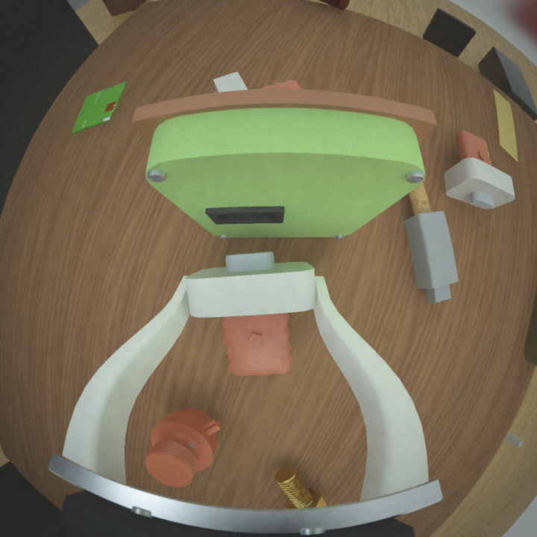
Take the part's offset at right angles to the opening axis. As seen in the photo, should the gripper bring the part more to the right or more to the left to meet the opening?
It should bring it more to the left.
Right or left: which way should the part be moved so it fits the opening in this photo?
left
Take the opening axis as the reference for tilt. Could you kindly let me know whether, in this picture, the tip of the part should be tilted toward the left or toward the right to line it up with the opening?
The tip should be tilted toward the right.
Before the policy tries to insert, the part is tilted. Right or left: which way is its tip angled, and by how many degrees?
Left, 5 degrees
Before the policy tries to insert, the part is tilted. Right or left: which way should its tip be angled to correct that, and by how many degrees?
Right, 5 degrees
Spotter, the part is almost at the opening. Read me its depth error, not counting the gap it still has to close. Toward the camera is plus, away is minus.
-16 mm
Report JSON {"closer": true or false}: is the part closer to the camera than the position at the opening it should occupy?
{"closer": false}
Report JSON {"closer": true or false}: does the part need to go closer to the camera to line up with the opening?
{"closer": true}
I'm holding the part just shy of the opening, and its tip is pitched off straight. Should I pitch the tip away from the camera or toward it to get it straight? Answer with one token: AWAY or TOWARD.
AWAY
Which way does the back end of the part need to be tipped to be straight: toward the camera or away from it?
The back end needs to be tipped toward the camera.
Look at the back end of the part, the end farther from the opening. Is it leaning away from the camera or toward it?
Away
